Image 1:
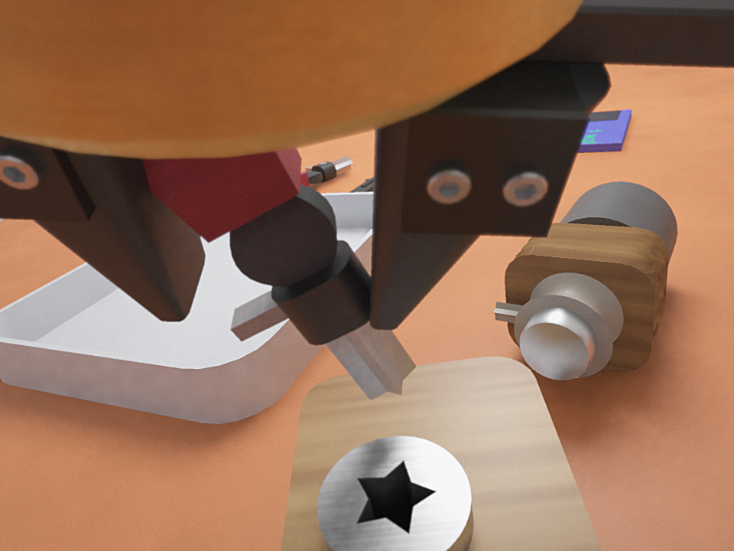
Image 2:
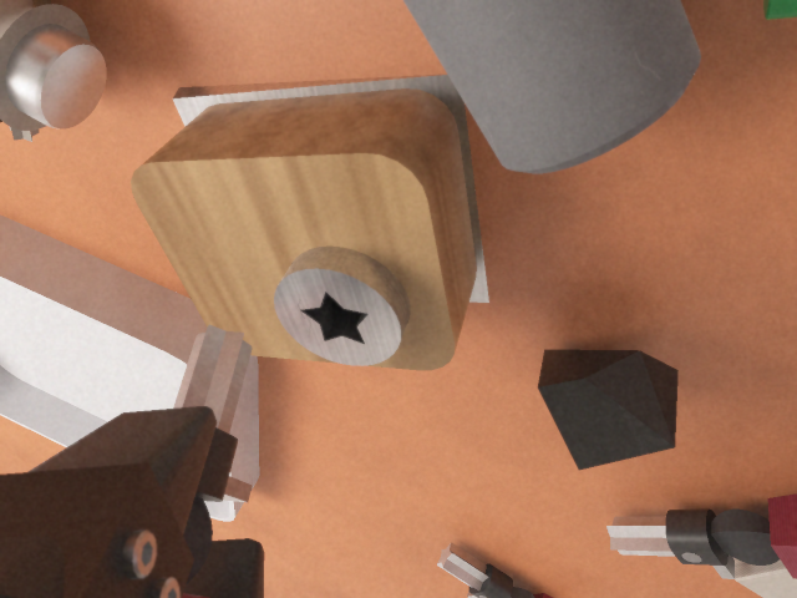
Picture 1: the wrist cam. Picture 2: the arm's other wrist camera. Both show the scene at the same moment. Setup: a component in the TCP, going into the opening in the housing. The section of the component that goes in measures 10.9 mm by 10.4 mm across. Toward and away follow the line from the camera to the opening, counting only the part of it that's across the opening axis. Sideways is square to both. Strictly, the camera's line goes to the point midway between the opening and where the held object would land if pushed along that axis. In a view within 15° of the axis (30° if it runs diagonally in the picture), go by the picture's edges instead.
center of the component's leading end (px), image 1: x=390, y=378
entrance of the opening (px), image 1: x=392, y=496
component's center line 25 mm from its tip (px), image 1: x=323, y=288
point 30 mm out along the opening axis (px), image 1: x=363, y=361
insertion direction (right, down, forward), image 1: [0.16, 0.84, 0.51]
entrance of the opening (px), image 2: x=336, y=320
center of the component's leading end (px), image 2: x=225, y=336
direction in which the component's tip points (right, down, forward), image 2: [0.13, -0.88, 0.46]
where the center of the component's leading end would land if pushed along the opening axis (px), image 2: x=243, y=309
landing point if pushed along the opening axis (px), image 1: x=396, y=407
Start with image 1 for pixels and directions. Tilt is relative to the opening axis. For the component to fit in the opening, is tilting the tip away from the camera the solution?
No
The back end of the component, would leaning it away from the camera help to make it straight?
Yes
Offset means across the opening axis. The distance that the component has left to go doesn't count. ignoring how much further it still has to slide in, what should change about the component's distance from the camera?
make it closer
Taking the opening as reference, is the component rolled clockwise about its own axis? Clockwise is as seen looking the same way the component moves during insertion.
no
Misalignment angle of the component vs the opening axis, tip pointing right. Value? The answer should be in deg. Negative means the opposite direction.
20
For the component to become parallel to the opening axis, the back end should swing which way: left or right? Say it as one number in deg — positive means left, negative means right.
-20
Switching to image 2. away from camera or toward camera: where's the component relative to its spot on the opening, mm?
away from camera, 11.7 mm
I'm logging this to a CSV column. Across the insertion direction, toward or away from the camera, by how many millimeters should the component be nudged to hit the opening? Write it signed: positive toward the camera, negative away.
11.7
